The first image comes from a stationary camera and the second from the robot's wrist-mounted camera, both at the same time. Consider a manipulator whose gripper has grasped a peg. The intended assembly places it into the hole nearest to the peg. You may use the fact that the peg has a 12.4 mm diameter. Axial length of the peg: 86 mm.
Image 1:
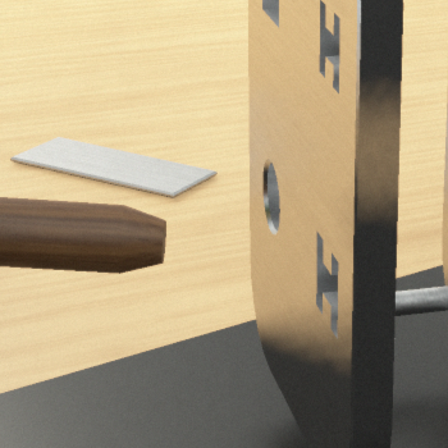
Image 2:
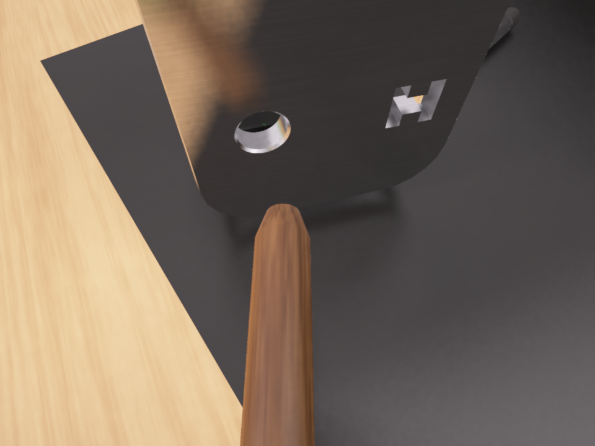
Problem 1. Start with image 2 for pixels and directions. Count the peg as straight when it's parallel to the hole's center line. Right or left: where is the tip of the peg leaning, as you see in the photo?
right
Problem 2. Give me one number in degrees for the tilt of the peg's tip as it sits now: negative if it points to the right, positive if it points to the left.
-14°
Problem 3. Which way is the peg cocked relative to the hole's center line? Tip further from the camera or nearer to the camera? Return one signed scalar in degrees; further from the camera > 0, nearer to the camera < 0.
6
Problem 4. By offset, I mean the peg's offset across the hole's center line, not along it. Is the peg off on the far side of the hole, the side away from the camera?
Yes
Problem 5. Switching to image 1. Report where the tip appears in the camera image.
(164, 241)
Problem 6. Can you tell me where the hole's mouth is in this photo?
(271, 196)
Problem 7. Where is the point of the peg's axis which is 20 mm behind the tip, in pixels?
(49, 234)
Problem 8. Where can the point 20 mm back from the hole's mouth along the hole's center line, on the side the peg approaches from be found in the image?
(160, 206)
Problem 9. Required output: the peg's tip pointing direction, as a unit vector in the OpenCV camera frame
[0.99, 0.06, 0.13]
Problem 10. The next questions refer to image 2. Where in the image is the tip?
(283, 213)
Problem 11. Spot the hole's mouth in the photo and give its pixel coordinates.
(262, 133)
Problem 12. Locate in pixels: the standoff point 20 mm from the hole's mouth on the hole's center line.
(282, 198)
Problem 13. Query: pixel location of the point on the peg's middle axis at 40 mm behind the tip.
(278, 396)
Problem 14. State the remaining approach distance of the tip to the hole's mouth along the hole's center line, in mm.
20 mm
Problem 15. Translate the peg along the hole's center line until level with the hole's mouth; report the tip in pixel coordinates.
(265, 152)
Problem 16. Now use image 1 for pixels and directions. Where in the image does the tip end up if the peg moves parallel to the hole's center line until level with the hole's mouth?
(271, 231)
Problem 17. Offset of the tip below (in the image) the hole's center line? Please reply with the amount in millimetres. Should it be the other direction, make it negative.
6
